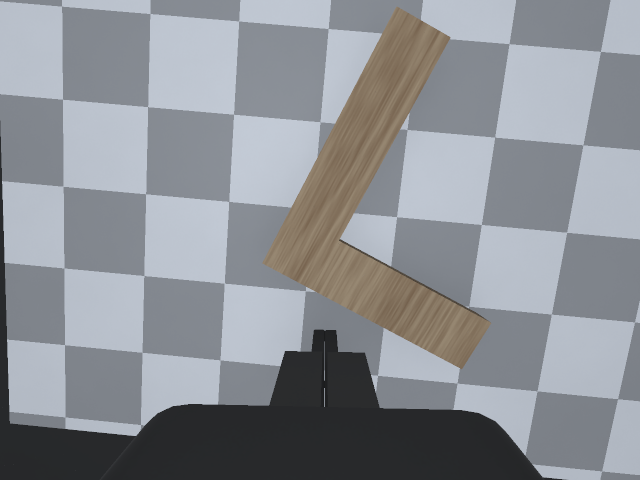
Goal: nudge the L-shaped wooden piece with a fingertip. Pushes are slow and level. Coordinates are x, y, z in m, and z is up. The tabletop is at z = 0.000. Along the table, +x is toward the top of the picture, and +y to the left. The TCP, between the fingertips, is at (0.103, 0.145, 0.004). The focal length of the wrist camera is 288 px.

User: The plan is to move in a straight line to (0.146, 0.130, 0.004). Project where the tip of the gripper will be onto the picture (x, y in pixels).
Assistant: (353, 269)

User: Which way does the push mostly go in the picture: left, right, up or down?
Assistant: up

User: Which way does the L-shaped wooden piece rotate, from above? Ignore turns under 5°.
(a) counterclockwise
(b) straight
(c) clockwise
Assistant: b
